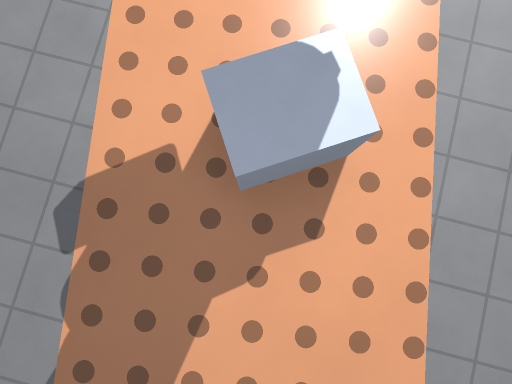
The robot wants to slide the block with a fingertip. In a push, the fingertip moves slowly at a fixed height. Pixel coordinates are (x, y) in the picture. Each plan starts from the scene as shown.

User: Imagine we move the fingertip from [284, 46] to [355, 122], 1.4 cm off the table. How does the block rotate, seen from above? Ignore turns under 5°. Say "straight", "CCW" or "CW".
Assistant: CW

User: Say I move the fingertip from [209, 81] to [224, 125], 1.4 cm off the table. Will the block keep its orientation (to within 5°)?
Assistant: No.

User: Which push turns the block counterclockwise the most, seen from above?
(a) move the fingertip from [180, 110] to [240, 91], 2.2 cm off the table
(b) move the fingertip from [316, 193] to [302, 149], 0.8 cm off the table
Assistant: (b)

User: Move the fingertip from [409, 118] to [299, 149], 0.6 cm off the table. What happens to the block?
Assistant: It slides, and turns clockwise by about 15° (seen from above).

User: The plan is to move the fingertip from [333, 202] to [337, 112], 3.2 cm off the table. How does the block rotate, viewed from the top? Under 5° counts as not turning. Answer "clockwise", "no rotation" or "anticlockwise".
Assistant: anticlockwise

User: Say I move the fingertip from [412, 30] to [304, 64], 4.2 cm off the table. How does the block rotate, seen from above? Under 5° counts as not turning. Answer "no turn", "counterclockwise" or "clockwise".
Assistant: counterclockwise
